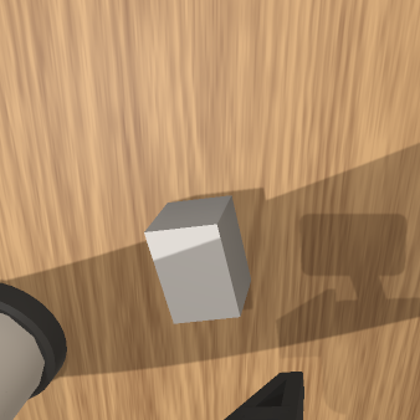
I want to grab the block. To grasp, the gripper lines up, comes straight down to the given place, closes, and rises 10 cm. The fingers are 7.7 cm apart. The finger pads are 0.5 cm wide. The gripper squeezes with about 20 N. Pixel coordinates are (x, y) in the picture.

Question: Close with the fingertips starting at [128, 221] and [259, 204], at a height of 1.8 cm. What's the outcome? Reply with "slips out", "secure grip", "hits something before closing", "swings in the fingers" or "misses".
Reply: secure grip
